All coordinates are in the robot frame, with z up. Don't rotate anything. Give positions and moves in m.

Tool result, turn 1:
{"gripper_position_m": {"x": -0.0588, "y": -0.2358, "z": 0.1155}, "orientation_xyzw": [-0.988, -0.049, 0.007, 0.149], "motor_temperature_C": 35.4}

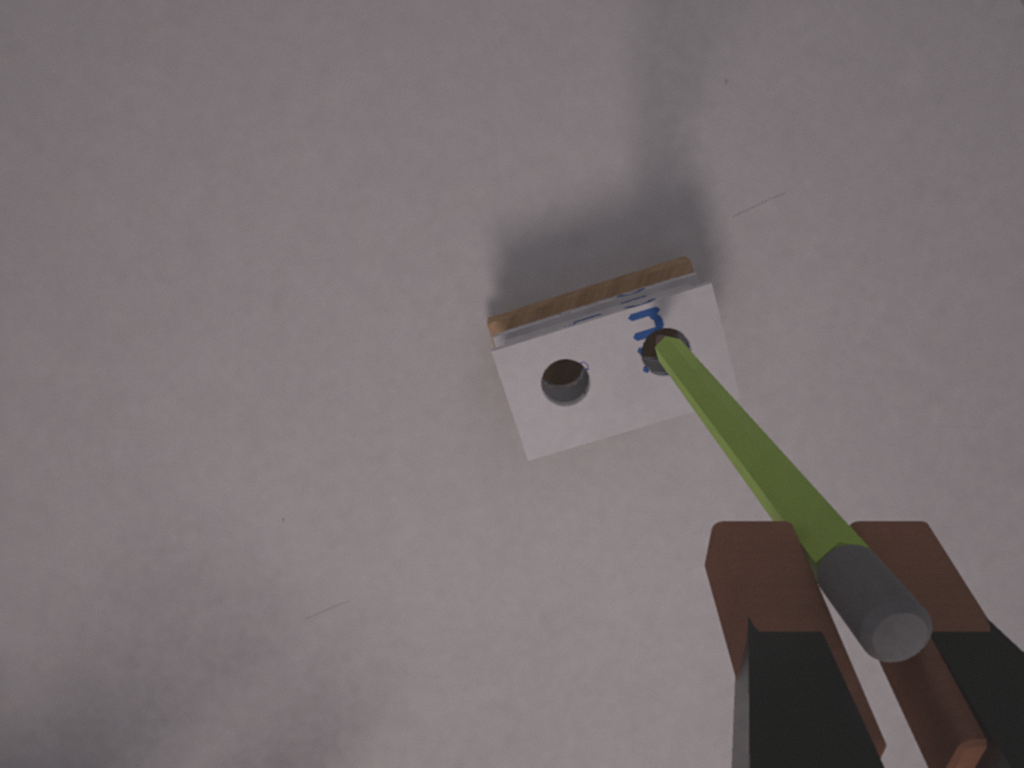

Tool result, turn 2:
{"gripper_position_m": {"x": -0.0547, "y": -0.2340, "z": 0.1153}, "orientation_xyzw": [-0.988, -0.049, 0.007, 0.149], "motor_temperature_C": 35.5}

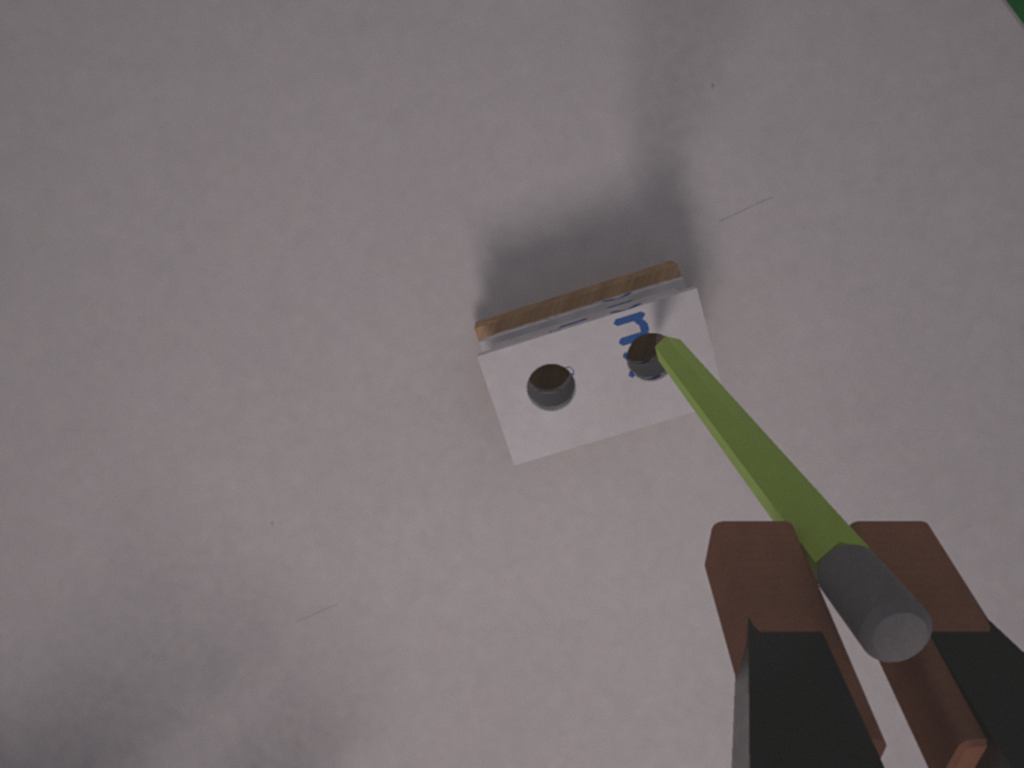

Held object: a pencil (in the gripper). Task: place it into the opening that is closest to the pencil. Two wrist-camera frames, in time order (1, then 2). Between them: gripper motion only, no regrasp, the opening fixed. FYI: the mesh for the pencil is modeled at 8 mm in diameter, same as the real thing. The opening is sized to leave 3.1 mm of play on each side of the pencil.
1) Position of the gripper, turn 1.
{"x": -0.0588, "y": -0.2358, "z": 0.1155}
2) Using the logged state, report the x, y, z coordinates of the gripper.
{"x": -0.0547, "y": -0.2340, "z": 0.1153}
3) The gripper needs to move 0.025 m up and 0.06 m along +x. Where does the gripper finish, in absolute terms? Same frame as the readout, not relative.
{"x": 0.0053, "y": -0.2340, "z": 0.1403}
